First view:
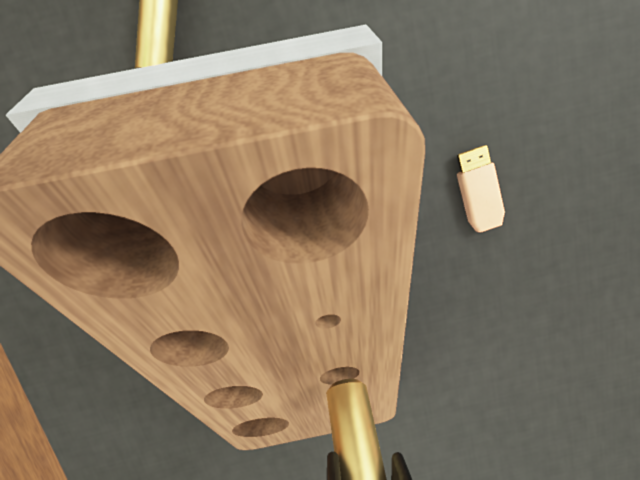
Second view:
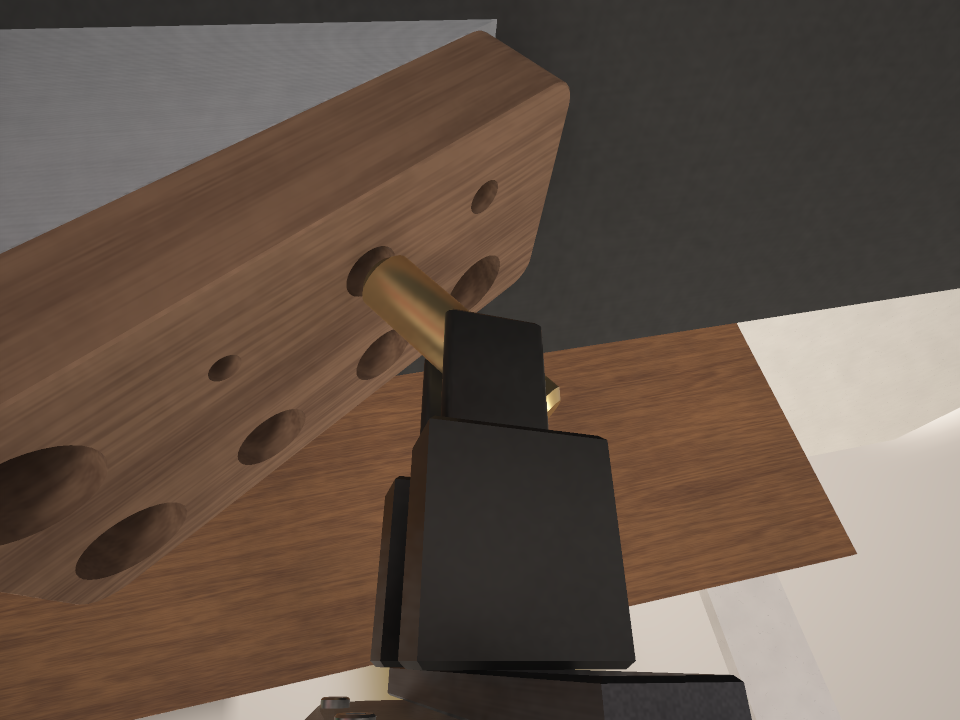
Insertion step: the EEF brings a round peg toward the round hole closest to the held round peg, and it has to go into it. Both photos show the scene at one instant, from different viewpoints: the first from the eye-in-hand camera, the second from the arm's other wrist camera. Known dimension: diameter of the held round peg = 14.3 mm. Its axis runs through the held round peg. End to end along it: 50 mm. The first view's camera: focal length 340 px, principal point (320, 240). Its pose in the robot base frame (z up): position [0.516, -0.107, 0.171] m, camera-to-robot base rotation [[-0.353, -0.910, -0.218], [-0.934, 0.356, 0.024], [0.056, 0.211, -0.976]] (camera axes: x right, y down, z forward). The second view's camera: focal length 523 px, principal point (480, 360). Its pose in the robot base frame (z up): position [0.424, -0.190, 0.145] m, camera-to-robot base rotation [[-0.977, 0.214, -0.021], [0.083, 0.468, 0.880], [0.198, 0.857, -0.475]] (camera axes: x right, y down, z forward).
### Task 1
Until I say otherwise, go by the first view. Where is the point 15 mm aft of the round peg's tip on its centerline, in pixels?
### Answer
(353, 431)
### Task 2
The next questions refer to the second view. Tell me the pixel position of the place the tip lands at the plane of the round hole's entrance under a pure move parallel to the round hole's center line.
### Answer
(371, 267)
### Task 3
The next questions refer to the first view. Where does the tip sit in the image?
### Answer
(345, 384)
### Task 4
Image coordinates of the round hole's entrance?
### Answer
(339, 375)
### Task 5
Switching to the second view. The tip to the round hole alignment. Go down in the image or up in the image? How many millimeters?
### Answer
0.8 mm down
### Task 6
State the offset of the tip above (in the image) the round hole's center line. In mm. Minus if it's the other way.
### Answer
+0.8
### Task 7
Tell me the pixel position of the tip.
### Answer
(380, 275)
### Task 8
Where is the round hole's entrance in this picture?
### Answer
(371, 272)
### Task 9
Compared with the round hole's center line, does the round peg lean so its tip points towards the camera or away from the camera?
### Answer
Towards
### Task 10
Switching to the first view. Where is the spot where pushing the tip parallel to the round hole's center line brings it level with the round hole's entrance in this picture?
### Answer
(343, 375)
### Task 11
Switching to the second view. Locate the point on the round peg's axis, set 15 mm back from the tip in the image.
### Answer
(425, 315)
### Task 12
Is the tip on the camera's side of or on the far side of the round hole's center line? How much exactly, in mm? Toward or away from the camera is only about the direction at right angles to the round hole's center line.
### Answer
1.2 mm to the camera's side
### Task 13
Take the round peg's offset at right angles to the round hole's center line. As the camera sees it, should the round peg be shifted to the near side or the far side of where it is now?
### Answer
the far side
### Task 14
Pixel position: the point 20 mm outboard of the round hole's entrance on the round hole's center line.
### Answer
(428, 324)
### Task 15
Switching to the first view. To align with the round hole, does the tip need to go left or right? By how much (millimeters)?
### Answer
1.4 mm left
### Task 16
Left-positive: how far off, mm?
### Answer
-1.4 mm
